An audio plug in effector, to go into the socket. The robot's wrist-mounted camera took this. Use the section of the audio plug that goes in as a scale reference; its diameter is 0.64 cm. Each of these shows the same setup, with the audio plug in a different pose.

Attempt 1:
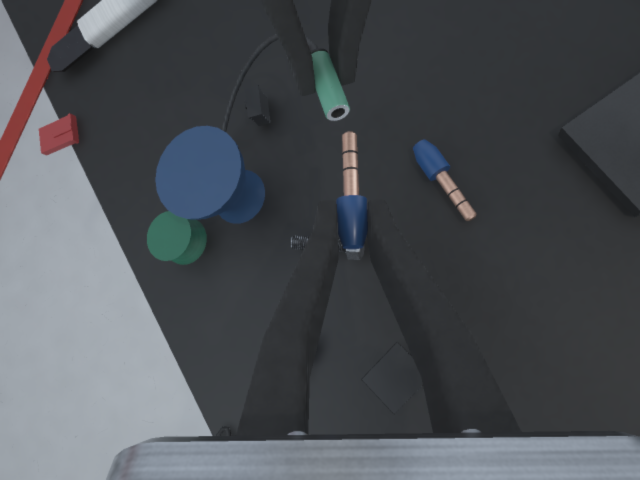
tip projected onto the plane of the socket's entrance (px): (341, 112)
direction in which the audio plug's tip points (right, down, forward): [-0.02, -0.97, 0.23]

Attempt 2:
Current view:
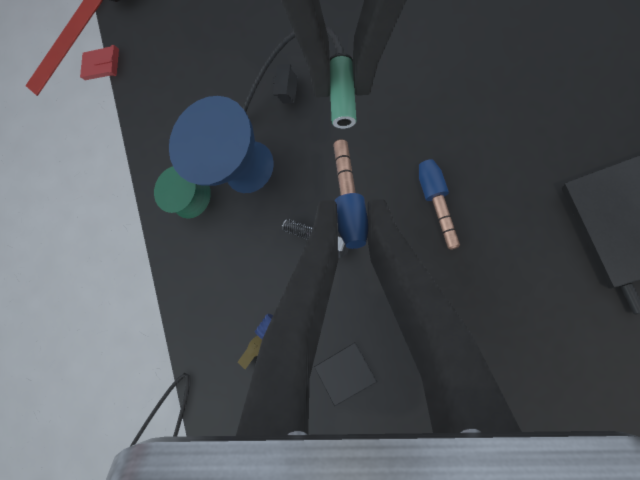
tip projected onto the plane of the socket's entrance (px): (339, 122)
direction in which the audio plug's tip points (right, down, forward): [-0.11, -0.90, 0.42]

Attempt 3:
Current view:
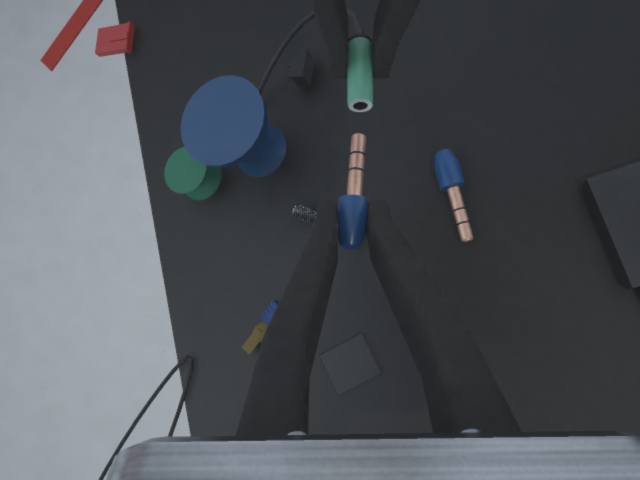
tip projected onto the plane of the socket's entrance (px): (358, 107)
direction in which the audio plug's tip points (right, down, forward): [0.09, -0.96, 0.26]

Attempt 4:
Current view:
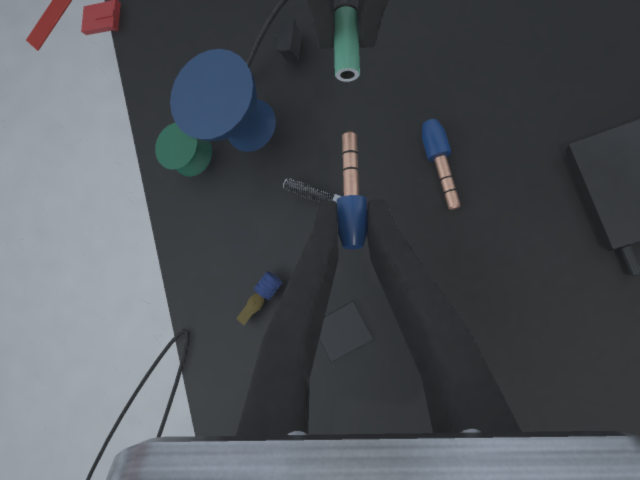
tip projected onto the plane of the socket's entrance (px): (347, 74)
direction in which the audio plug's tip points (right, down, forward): [-0.02, -0.97, 0.23]

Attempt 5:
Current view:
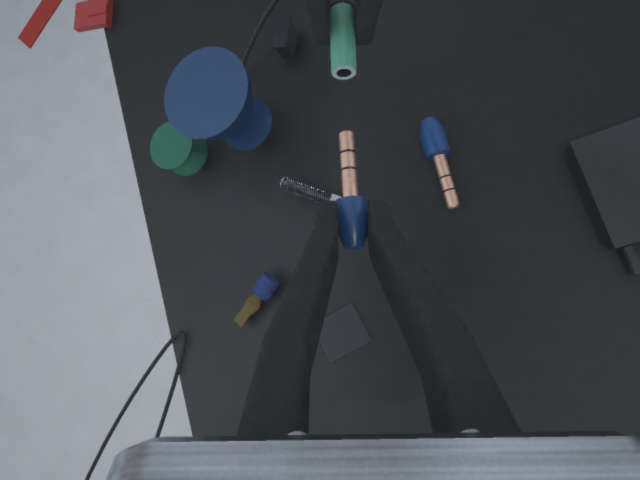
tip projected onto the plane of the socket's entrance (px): (343, 75)
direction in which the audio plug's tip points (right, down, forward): [-0.05, -0.98, 0.17]

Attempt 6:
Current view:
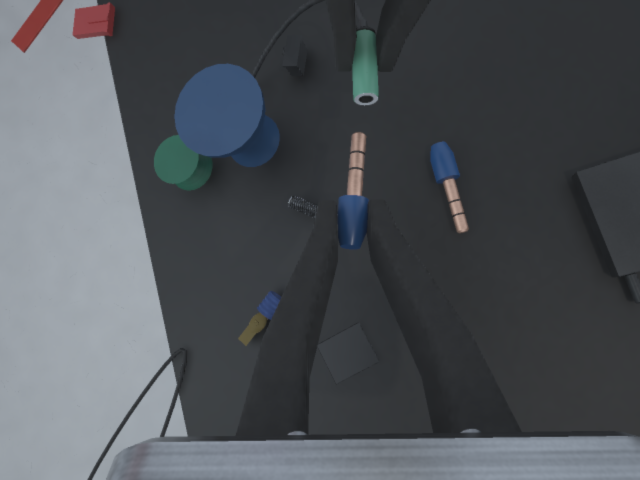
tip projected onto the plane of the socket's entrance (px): (357, 99)
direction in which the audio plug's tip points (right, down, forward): [0.09, -0.97, 0.24]

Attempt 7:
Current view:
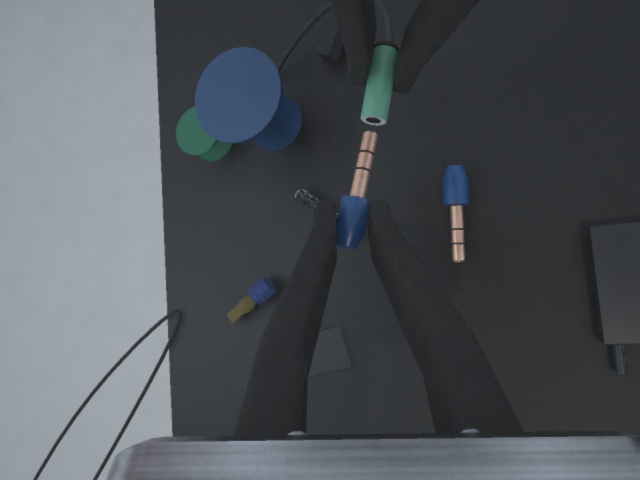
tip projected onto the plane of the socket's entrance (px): (373, 120)
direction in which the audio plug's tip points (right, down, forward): [0.22, -0.97, 0.14]

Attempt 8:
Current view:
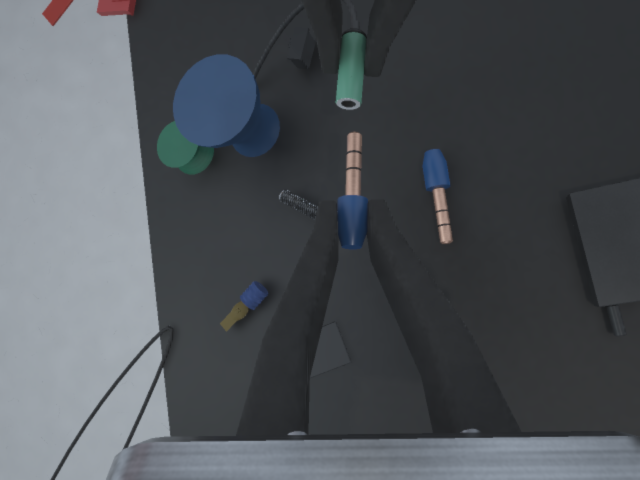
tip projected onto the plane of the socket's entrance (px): (357, 105)
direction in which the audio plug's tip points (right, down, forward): [0.04, -0.97, 0.24]
